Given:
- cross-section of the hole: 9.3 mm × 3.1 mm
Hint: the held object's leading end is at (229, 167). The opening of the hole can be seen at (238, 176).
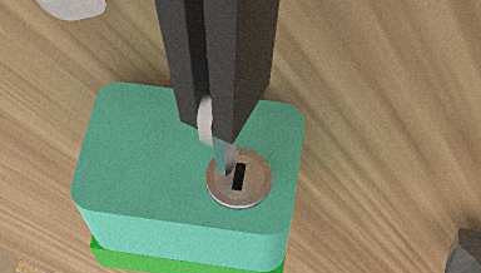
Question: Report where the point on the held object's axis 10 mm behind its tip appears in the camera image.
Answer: (228, 149)

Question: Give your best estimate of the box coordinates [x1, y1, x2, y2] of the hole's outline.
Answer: [231, 162, 246, 191]

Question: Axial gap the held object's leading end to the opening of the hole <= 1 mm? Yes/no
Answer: no

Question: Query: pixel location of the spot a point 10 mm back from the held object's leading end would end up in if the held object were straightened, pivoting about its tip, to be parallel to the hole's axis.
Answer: (228, 148)

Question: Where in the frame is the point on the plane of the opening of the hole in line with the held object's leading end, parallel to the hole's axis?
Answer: (229, 173)

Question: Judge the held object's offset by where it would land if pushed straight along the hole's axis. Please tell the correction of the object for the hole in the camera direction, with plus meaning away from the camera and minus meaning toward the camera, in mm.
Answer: -1.1 mm

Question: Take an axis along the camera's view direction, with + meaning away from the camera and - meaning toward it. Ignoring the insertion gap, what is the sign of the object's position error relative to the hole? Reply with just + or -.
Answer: +

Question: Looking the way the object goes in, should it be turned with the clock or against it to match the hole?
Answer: Against it

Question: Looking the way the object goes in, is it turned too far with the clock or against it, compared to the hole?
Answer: With it
